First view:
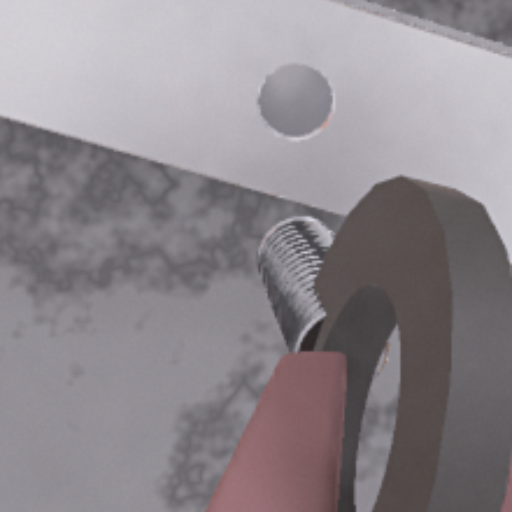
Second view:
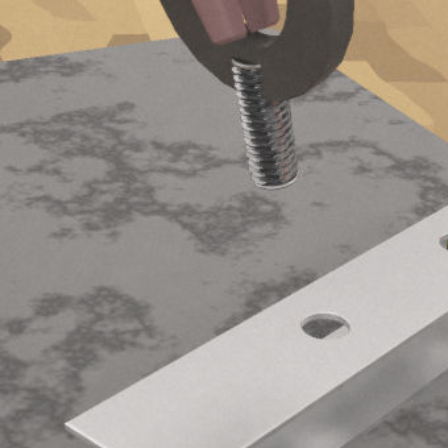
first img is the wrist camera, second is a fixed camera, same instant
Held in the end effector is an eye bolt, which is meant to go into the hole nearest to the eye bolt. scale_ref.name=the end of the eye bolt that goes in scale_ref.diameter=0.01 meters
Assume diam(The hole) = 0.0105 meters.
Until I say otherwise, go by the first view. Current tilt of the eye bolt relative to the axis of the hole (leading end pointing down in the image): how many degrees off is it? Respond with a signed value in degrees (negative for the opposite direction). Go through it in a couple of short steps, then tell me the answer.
Leading end at [297, 254]
50 mm back along its center line: [403, 487]
If it were straight, that would be at [316, 429]
The difference has a component of 67.8 px down in the image
At about 11.9 px/mm, that's 67.8 / 11.9 = 5.7 mm
Its back end leans asin(5.7 / 50) = 7° that way, so its leading end points up in the image
So: -7
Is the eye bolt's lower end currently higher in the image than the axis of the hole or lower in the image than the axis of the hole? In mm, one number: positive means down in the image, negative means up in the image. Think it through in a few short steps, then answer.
Leading end at [297, 254], hole at [296, 101]
Gap along the axis ≈ 30.5 mm
Pushed straight in, it lands at [290, 192]
Its miss has a component of 91.2 px down in the image
Scale that way ≈ 7.01 px/mm
Offset = 91.2 / 7.01 = 13.0 mm
So: 13.0
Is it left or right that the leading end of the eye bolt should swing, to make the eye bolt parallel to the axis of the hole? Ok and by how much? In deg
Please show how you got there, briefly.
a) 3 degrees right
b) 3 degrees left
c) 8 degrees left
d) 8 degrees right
Leading end at [297, 254]
50 mm back along its center line: [403, 487]
If it were straight, that would be at [316, 429]
The difference has a component of 87.2 px right
At about 12.24 px/mm, that's 87.2 / 12.24 = 7.1 mm
Its back end leans asin(7.1 / 50) = 8° that way, so its leading end points left
So: d
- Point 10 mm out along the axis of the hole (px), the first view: [298, 114]
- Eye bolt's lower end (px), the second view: [275, 177]
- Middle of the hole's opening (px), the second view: [325, 325]
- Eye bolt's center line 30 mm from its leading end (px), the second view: [253, 30]
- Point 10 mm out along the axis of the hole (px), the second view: [328, 284]
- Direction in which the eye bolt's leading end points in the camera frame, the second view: [0.07, 0.69, 0.72]
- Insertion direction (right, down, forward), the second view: [-0.08, 0.76, 0.65]
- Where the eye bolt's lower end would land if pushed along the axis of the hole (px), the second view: [271, 308]
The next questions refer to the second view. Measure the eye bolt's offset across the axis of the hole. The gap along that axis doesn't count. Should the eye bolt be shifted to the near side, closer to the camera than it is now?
Yes
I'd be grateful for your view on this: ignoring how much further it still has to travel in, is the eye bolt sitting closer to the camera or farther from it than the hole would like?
farther
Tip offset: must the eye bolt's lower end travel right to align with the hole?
Yes
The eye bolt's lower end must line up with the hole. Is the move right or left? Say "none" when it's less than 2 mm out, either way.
Right
